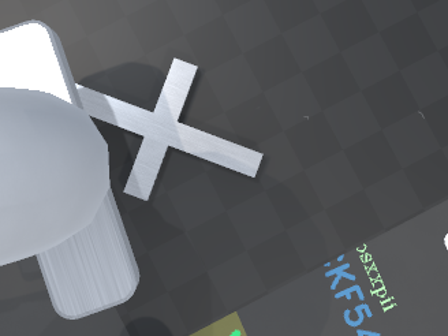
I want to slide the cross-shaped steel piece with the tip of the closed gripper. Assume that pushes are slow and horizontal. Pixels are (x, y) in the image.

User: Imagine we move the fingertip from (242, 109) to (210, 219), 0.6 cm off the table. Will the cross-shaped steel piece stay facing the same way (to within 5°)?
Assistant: No
